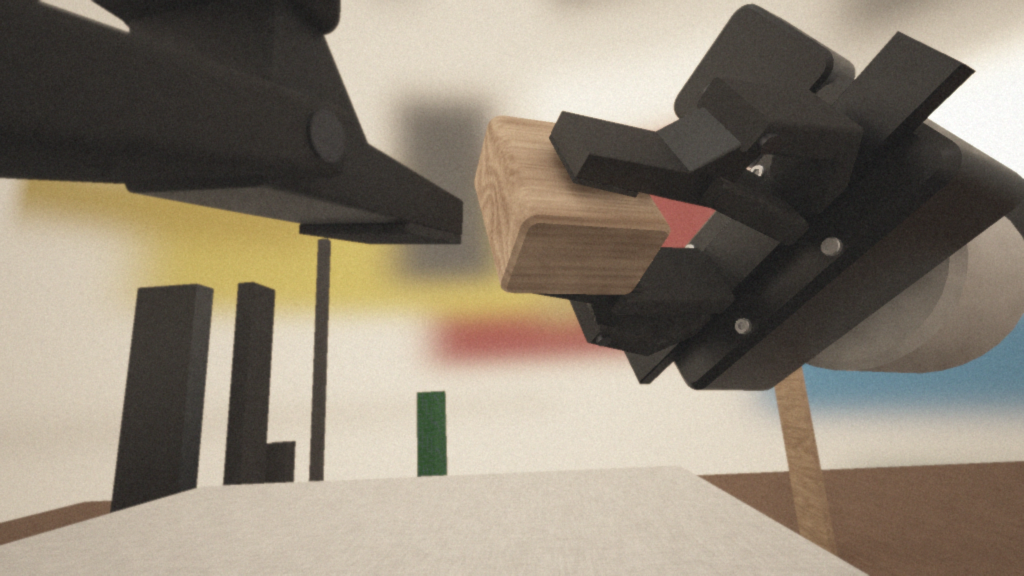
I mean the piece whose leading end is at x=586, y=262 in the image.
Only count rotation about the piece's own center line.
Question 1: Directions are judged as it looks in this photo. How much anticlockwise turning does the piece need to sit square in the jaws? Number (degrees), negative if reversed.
-9

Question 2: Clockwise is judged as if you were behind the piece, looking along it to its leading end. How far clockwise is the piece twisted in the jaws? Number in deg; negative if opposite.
9

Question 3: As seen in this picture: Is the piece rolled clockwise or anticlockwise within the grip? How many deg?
9 degrees anticlockwise
